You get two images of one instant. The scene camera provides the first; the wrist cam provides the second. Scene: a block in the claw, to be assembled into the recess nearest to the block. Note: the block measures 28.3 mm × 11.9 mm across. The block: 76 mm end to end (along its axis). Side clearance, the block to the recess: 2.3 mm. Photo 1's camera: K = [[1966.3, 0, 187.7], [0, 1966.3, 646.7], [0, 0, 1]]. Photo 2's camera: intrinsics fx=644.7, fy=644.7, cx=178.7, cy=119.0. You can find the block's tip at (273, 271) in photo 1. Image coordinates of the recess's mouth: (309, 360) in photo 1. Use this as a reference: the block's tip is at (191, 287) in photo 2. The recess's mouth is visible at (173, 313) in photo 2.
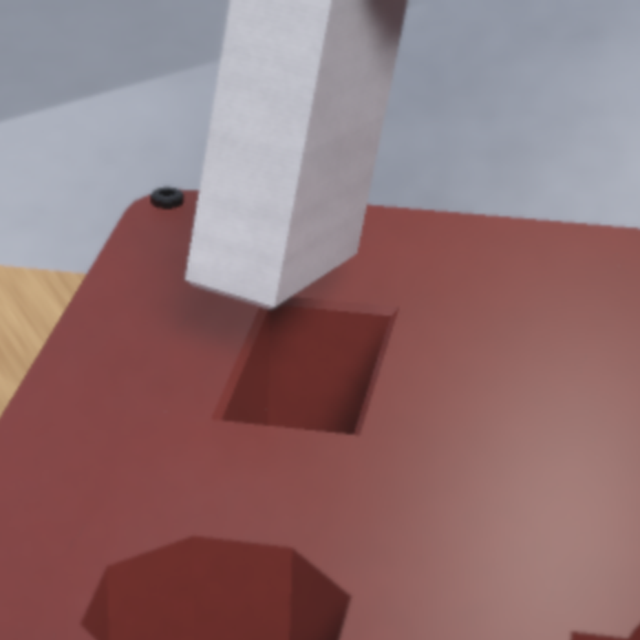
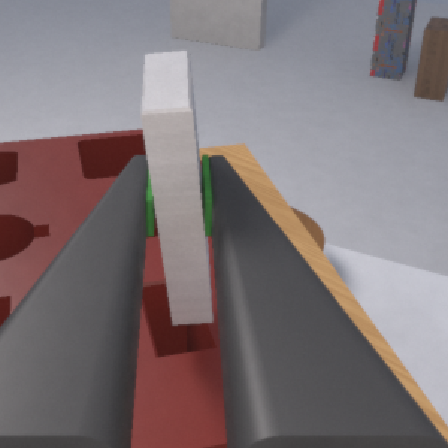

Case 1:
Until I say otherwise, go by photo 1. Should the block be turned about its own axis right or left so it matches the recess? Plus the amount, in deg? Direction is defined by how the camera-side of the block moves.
Right, 13°
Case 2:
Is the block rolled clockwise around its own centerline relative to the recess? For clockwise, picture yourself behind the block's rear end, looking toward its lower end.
Yes
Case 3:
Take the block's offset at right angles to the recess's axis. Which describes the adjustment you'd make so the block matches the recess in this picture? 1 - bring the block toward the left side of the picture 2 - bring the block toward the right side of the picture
2
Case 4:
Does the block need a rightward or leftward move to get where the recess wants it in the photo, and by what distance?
Rightward, 4.9 mm
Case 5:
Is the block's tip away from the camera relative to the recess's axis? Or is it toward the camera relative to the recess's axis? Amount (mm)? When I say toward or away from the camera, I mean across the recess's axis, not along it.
Away, 2.9 mm
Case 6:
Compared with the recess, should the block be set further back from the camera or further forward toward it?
Further forward
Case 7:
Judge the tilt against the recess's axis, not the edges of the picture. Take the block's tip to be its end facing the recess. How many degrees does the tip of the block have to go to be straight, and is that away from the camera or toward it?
8°, away from the camera
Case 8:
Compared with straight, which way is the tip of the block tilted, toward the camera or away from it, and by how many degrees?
Toward the camera, 8°
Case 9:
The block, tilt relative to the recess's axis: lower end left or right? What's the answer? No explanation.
Left
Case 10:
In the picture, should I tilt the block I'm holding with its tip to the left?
No
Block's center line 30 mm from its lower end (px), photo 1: (317, 32)
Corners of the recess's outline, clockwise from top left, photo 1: (270, 297), (391, 309), (353, 431), (219, 416)
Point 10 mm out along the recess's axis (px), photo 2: (173, 288)
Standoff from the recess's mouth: 11.0 mm
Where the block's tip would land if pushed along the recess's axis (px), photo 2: (191, 315)
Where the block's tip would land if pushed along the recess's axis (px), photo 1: (271, 349)
